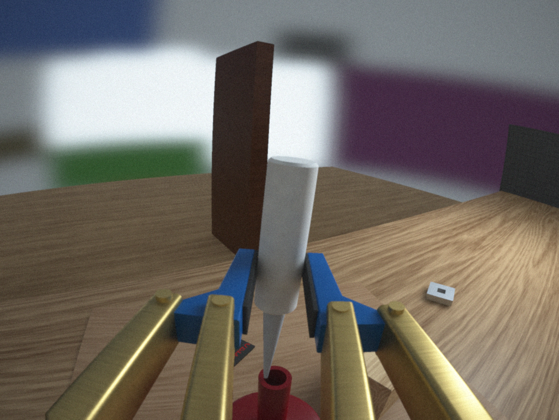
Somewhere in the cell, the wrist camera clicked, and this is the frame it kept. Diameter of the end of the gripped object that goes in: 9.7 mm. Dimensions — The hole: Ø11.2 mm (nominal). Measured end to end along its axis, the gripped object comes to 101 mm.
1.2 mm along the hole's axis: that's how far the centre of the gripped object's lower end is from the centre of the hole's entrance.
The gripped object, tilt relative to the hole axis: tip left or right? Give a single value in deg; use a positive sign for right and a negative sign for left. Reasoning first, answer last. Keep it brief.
Tip at [265, 376]
50 mm back along its center line: [276, 292]
If it were straight, that would be at [269, 291]
The difference has a component of 6.9 px right
At about 2.58 px/mm, that's 6.9 / 2.58 = 2.7 mm
Its top leans asin(2.7 / 50) = 3° that way, so its tip points left
Answer: -3

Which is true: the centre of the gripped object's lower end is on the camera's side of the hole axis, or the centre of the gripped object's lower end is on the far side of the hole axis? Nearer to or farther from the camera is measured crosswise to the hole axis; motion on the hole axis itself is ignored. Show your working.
Tip at [265, 376], hole at [275, 377]
Gap along the axis ≈ 1.2 mm
Pushed straight in, it lands at [265, 378]
Its miss has a component of 1.7 px towards the camera
Scale that way ≈ 1.5 px/mm
Offset = 1.7 / 1.5 = 1.1 mm
Answer: Camera's side

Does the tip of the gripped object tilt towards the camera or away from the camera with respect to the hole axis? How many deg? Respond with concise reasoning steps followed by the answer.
Tip at [265, 376]
50 mm back along its center line: [276, 292]
If it were straight, that would be at [269, 291]
The difference has a component of 0.0 px towards the camera
At about 1.38 px/mm, that's 0.0 / 1.38 = 0.0 mm
Its top leans asin(0.0 / 50) = 0° that way
Answer: 0 degrees

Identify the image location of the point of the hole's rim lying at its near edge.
[274, 385]

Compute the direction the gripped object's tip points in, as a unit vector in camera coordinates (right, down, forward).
[-0.11, 0.95, 0.29]

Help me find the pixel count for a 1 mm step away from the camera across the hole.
1.5

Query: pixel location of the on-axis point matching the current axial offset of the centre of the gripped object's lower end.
[275, 375]
